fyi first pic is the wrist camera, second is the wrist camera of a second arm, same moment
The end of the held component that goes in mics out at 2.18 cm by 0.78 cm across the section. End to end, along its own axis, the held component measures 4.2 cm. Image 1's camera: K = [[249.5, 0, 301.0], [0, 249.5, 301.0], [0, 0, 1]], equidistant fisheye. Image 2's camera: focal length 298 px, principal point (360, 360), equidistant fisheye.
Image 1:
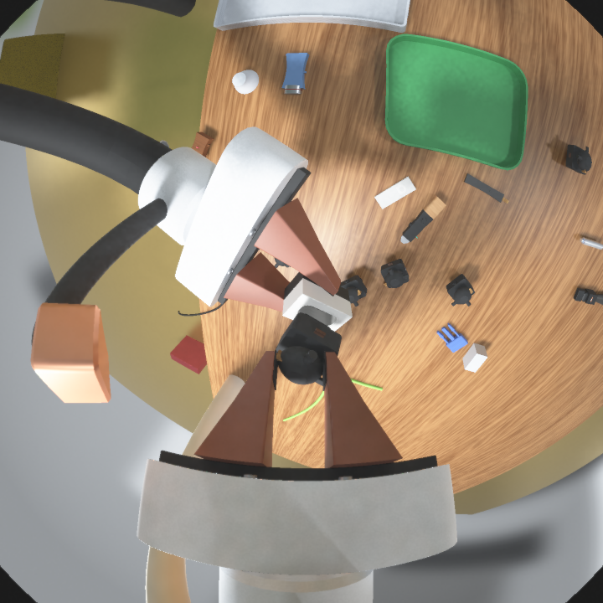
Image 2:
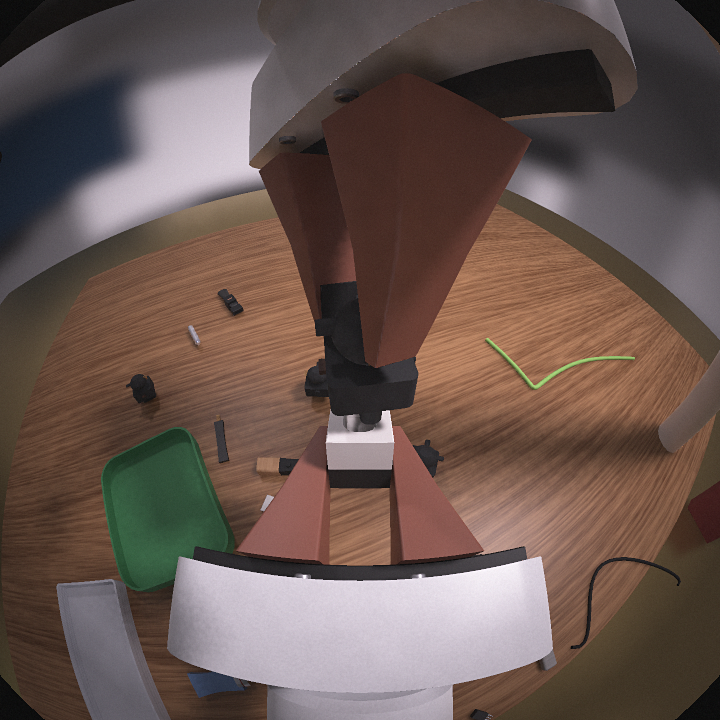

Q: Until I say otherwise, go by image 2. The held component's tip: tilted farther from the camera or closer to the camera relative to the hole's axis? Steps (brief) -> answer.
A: If it were straight, the held component would be seen about 57° from end-on
It's seen about 38° from end-on
Its back end leans 57 - 38 = 19° closer to the camera, so its tip points farther from the camera
So: Farther
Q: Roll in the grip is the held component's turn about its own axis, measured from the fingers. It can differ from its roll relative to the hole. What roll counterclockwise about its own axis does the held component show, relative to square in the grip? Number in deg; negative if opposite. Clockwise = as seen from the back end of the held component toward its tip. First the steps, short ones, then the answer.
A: Across its tip, its midline runs from (357, 402) to (377, 400)
Square in the fingers, that would run from (359, 406) to (375, 397)
So it's rolled about 26° clockwise
So: -26
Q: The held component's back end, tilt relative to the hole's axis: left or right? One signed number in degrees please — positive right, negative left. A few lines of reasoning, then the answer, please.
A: Tip at (367, 401)
10 mm back along its center line: (367, 383)
If it were straight, that would be at (367, 378)
The difference has a component of 0.3 px left
At about 2.85 px/mm, that's 0.3 / 2.85 = 0.1 mm
Its back end leans asin(0.1 / 10) = 1° that way, so its tip points right
So: -1
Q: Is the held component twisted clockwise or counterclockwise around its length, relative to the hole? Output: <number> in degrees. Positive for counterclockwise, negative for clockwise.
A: +7
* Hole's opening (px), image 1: (317, 316)
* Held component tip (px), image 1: (315, 324)
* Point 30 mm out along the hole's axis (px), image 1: (319, 359)
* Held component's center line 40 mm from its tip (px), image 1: (296, 375)
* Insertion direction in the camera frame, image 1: [0.01, -0.73, 0.69]
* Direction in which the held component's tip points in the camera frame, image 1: [0.27, -0.56, 0.78]
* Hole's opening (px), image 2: (359, 410)
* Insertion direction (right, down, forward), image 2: [0.00, 0.90, 0.43]
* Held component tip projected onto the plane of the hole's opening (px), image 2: (367, 410)
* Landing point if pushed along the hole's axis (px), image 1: (315, 319)
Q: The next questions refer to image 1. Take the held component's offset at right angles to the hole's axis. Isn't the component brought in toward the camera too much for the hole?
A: No
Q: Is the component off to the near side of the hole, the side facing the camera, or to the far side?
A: far
